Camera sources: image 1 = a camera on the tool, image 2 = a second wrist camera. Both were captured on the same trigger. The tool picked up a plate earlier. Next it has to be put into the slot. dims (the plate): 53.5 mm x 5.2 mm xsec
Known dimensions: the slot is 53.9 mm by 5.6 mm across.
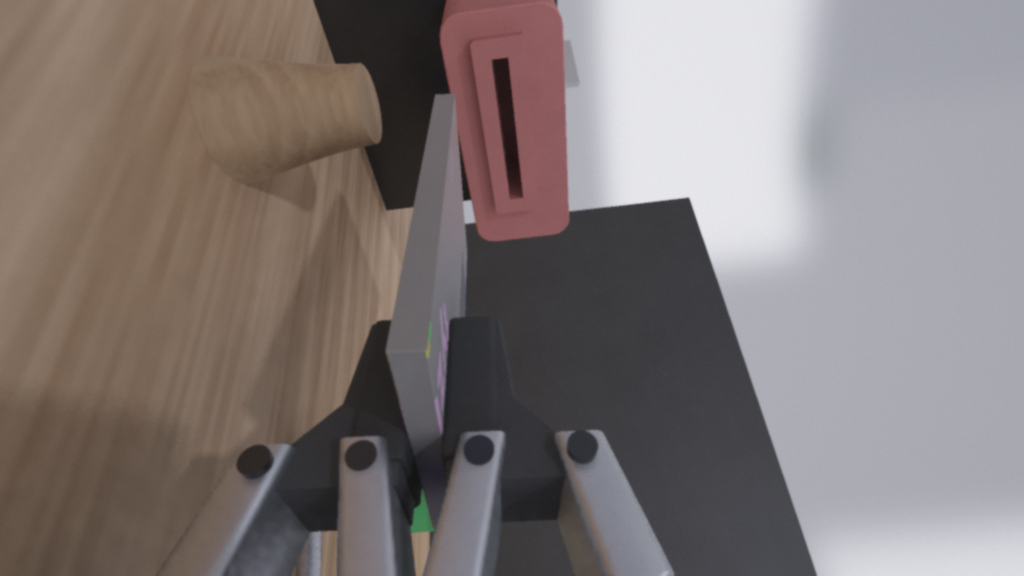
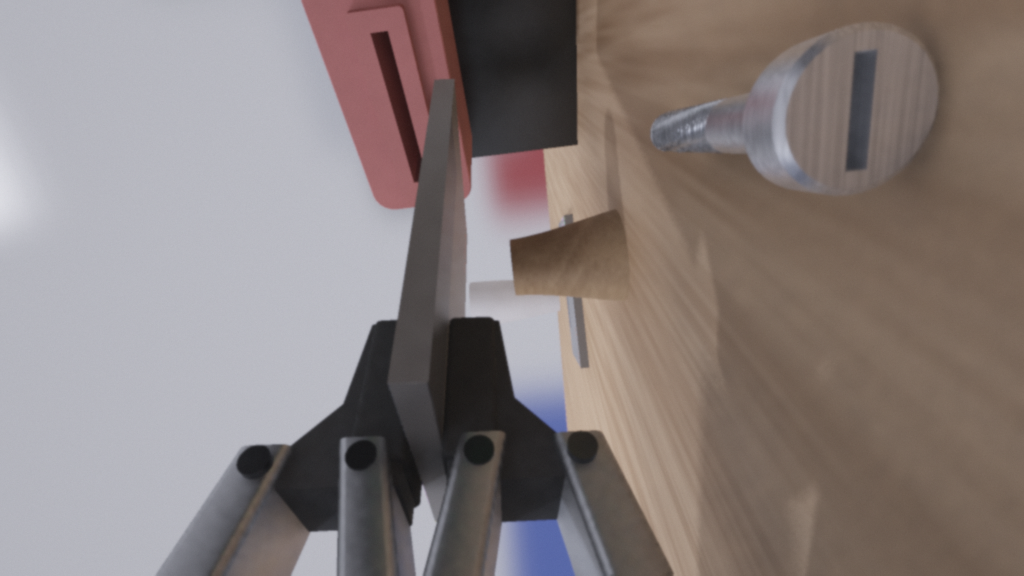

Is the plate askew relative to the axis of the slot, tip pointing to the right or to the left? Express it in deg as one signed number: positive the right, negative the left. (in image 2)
0
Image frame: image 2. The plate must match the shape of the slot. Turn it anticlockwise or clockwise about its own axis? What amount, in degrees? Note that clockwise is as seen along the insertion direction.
Anticlockwise, 6°
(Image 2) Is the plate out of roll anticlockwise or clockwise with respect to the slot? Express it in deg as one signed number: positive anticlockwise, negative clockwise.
-6
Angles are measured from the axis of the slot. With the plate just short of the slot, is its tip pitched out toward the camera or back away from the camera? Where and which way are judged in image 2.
Out toward the camera
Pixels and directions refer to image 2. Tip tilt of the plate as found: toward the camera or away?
As found, the tip is tilted 2° toward the camera.
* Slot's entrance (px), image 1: (509, 136)
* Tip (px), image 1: (453, 182)
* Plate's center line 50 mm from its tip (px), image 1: (444, 289)
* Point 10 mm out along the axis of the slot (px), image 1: (510, 149)
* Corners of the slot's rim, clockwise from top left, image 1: (491, 59), (508, 57), (523, 197), (509, 199)
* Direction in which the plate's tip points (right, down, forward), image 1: [-0.05, -0.66, 0.75]
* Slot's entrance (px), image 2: (402, 115)
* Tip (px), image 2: (453, 168)
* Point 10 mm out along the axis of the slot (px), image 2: (398, 128)
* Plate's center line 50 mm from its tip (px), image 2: (444, 288)
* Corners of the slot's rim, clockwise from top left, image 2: (370, 33), (387, 30), (428, 181), (413, 182)
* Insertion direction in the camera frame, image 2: [-0.05, -0.70, 0.71]
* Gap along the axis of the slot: 0.0337 m
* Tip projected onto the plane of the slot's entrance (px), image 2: (456, 118)
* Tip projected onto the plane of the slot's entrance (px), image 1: (456, 133)
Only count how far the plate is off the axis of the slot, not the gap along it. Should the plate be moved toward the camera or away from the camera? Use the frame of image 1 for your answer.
away from the camera
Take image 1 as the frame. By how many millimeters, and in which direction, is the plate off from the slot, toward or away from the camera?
1.0 mm toward the camera
